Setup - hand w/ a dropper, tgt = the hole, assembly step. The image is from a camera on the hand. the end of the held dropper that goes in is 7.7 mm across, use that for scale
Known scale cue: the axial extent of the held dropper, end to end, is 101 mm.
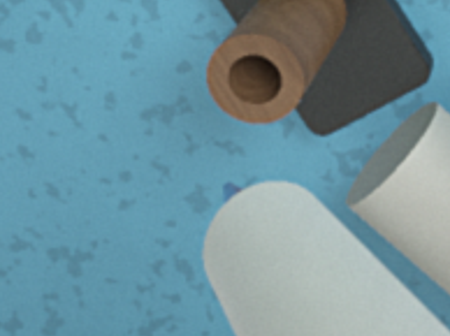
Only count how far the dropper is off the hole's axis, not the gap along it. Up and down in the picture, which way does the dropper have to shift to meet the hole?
Down
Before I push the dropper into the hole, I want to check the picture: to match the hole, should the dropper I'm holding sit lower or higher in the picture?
lower
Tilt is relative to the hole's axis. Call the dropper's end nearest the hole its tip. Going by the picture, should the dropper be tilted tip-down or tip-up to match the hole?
tip-up
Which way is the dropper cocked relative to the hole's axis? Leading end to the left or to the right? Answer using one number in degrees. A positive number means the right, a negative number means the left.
-29
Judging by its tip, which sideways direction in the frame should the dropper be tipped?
Right
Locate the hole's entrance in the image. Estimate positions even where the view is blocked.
[255, 79]
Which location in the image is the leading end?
[228, 188]
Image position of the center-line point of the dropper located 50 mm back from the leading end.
[324, 322]
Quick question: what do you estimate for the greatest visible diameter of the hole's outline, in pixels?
55 px
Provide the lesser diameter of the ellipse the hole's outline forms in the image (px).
49 px
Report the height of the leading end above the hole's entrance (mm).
37 mm
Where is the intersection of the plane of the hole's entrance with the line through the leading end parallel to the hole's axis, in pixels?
[303, 70]
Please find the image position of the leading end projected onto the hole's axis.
[166, 199]
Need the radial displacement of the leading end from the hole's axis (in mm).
9 mm
